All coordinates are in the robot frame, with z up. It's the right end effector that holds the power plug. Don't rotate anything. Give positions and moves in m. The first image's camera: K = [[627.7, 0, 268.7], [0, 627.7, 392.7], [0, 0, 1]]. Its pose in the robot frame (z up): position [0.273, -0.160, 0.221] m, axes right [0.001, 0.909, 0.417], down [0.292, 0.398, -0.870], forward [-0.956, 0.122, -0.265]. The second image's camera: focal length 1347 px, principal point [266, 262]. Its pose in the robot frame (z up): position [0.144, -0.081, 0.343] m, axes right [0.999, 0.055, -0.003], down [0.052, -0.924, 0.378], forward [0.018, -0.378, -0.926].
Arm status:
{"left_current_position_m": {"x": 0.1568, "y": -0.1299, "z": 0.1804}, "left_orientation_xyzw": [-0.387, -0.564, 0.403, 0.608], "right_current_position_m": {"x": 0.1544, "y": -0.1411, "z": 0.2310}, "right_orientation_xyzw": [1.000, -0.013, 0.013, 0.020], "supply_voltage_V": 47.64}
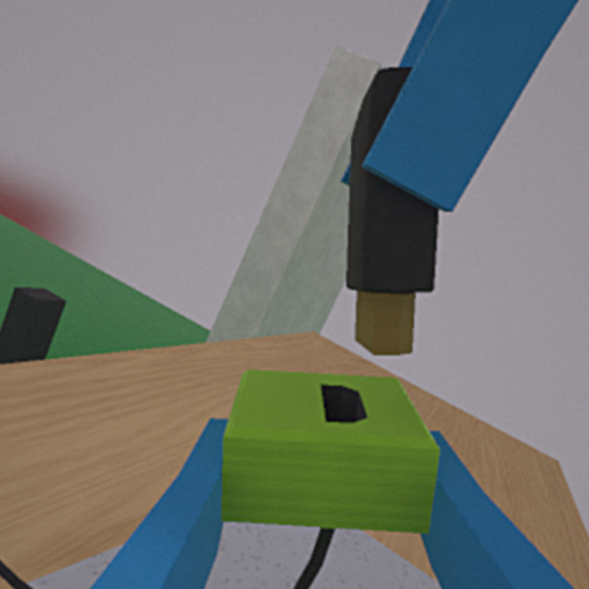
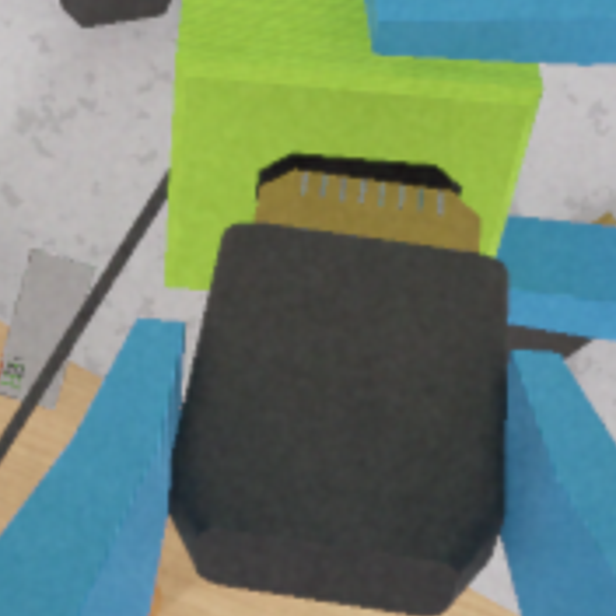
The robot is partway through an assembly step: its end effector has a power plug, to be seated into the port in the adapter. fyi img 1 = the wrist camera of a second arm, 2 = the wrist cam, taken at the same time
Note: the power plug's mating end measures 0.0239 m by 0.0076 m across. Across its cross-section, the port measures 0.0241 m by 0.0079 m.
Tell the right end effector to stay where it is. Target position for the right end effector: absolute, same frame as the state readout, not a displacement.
{"x": 0.1544, "y": -0.1411, "z": 0.2310}
